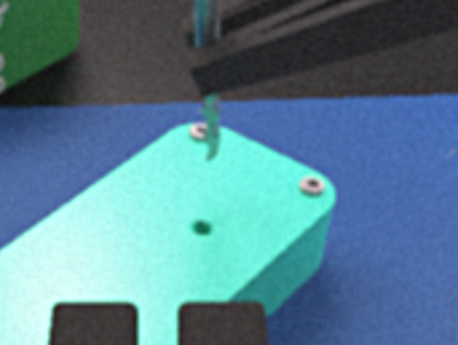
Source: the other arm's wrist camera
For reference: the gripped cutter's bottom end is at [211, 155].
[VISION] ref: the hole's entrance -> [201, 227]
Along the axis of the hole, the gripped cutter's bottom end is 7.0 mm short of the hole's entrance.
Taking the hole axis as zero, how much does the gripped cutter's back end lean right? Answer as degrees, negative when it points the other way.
-4
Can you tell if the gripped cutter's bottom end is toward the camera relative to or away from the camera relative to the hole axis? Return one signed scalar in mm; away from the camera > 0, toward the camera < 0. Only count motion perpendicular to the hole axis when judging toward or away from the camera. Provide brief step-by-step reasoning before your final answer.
Bottom at [211, 155], hole at [201, 227]
Gap along the axis ≈ 7.0 mm
Pushed straight in, it lands at [208, 185]
Its miss has a component of 42.1 px away from the camera
Scale that way ≈ 3.34 px/mm
Offset = 42.1 / 3.34 = 12.6 mm
=> 12.6
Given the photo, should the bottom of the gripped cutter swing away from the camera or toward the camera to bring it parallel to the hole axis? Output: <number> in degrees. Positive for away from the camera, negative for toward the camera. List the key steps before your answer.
If it were straight, the gripped cutter would be seen about 55° from end-on
It's seen about 29° from end-on
Its back end leans 55 - 29 = 26° toward the camera, so its bottom points away from the camera
=> -26
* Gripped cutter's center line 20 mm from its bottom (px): [209, 97]
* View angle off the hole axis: 51°
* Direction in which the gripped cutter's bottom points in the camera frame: [0.07, 0.32, 0.95]
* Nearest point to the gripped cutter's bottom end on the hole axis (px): [205, 196]
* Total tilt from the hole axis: 27°
